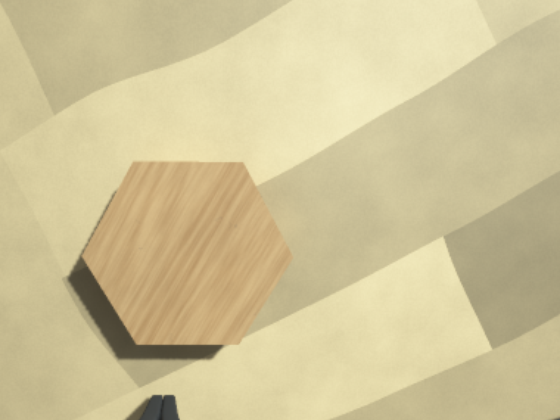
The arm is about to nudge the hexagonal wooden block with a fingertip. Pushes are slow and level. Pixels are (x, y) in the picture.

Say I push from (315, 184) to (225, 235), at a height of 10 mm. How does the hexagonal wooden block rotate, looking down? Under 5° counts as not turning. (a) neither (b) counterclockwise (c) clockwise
a
